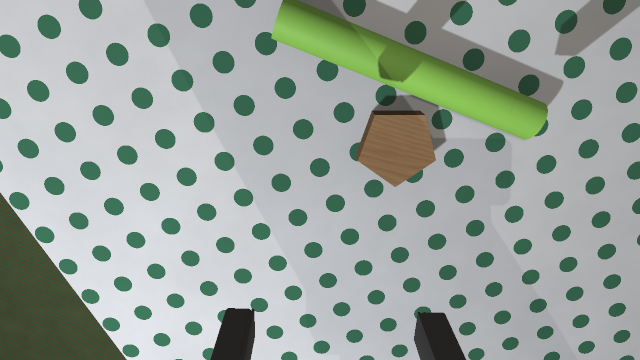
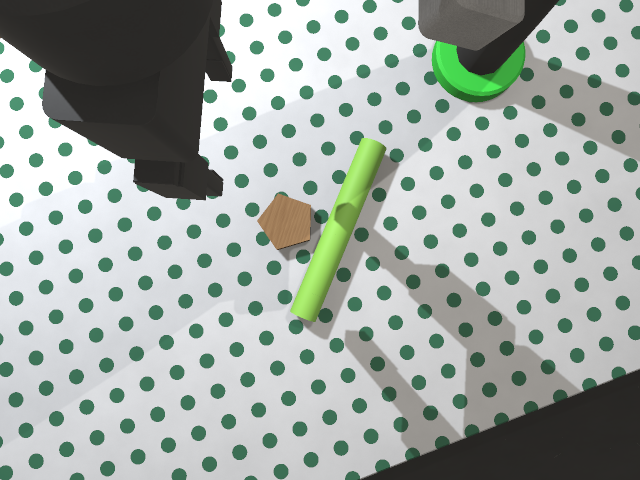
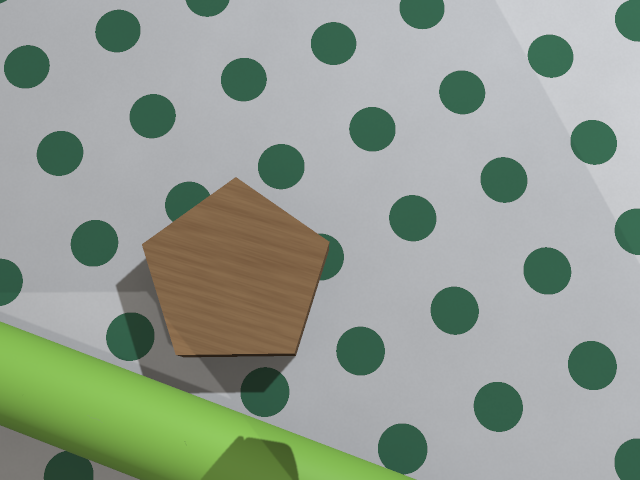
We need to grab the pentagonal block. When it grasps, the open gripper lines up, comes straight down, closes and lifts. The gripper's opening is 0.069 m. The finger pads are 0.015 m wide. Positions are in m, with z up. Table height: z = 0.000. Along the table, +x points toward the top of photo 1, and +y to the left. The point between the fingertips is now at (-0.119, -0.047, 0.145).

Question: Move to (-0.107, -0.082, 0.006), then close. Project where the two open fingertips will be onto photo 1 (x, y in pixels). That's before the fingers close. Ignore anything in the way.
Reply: (326, 180) and (419, 183)

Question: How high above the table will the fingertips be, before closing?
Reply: 0.006 m

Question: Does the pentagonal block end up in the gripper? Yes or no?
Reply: No
